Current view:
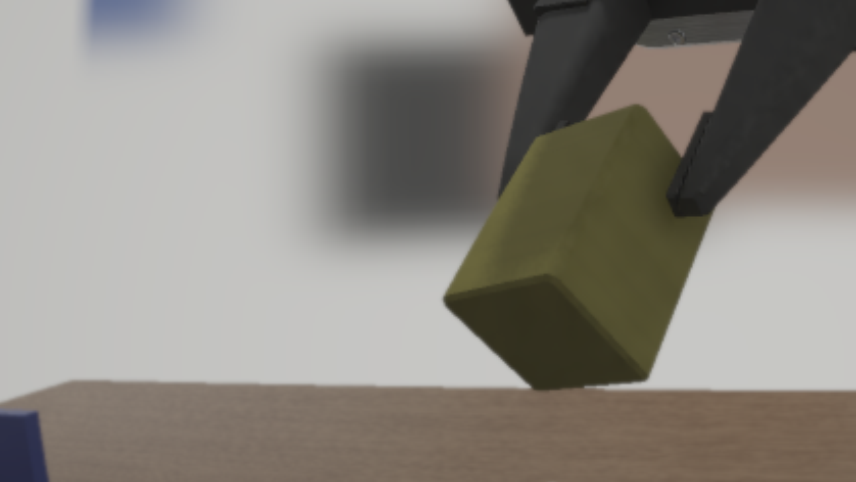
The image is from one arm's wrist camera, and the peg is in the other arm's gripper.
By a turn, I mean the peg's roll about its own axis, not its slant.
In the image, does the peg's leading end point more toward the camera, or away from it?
toward
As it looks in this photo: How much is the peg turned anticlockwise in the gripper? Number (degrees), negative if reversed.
15
